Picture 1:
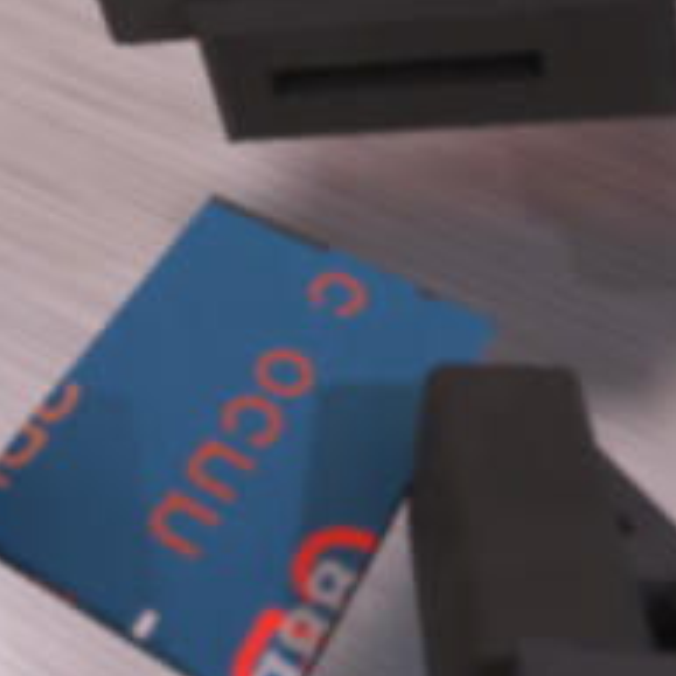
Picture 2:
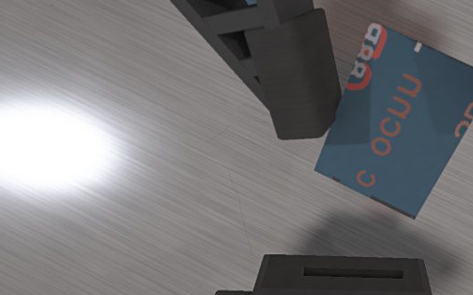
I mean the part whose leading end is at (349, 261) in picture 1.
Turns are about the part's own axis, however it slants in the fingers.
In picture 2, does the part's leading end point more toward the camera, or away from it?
away

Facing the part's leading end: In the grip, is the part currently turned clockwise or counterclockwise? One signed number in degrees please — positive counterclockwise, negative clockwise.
-3
